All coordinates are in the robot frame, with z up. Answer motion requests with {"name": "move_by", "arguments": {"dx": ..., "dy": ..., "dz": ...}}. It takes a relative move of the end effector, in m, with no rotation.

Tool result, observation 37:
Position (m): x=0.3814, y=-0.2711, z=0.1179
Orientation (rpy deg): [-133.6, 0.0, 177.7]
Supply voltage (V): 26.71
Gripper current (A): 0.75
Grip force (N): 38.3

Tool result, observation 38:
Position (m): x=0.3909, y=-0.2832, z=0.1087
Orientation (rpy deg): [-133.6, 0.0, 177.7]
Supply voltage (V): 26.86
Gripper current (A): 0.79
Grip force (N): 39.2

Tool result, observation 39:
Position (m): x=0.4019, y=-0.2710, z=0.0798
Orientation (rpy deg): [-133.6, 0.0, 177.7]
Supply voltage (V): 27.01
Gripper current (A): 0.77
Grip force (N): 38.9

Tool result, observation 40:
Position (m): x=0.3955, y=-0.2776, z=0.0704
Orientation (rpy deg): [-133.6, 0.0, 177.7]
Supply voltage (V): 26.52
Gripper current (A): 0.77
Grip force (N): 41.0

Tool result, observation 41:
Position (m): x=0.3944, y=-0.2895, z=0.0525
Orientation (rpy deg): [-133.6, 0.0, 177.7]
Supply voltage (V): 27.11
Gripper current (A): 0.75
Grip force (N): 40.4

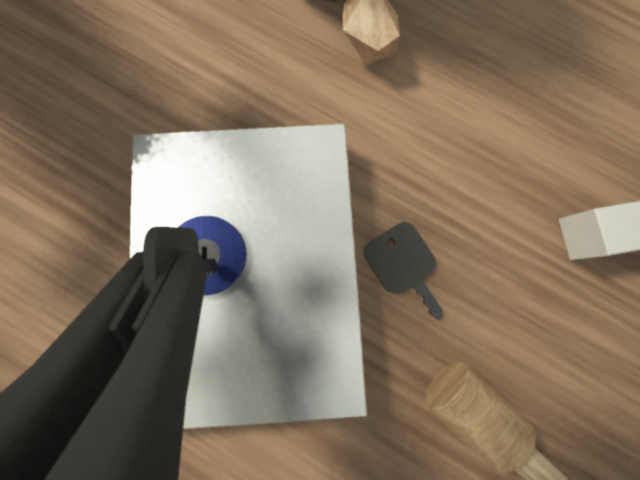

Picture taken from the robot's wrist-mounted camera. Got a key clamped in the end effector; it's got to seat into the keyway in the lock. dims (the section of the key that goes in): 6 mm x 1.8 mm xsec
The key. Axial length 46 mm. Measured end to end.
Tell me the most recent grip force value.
40.4 N
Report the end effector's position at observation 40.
x=0.3955, y=-0.2776, z=0.0704
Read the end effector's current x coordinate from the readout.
0.3944
